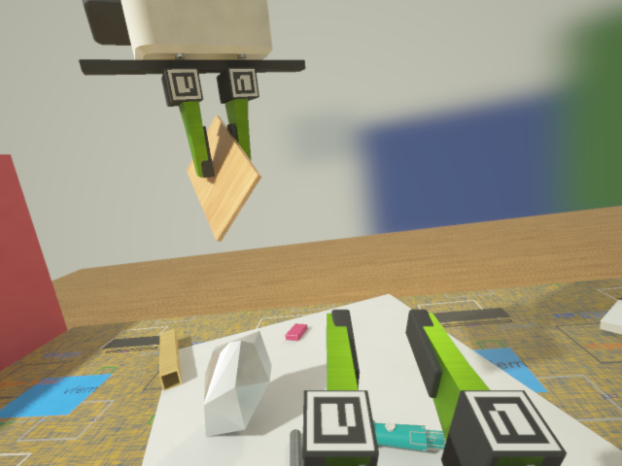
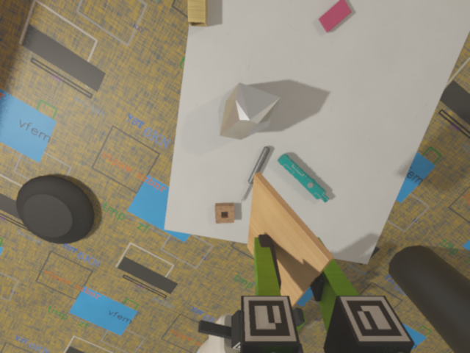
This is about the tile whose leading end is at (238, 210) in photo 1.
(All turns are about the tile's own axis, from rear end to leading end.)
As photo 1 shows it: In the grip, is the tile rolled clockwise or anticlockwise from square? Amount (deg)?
31° clockwise
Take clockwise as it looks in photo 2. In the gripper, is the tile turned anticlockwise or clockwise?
anticlockwise
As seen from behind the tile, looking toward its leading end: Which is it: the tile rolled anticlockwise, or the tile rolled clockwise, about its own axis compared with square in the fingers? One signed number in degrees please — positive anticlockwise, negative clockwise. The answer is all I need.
31
